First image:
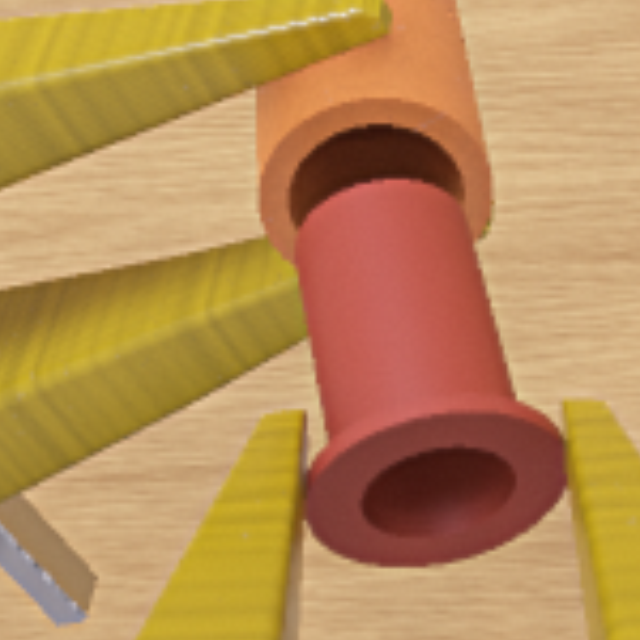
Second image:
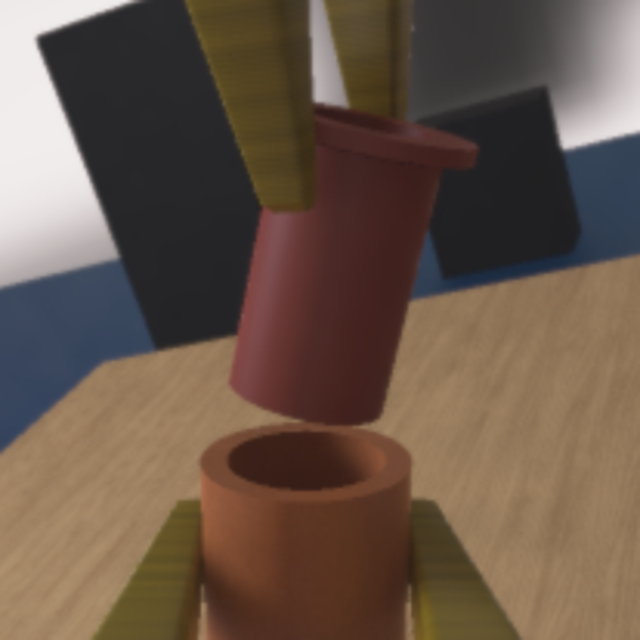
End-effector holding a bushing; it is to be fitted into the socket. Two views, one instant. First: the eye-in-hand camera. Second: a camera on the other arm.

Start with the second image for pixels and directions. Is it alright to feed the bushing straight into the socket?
No. Tilt the bushing's tail end 12° left, pivoting on its tip. Then slide it straight in.
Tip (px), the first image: [382, 243]
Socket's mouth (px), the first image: [376, 199]
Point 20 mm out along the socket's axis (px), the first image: [389, 314]
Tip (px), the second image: [306, 395]
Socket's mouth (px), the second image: [306, 458]
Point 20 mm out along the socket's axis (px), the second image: [306, 298]
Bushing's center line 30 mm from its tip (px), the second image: [361, 144]
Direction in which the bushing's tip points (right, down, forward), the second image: [-0.21, 0.92, 0.34]
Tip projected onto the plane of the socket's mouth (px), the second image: [306, 458]
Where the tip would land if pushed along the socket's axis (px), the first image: [377, 198]
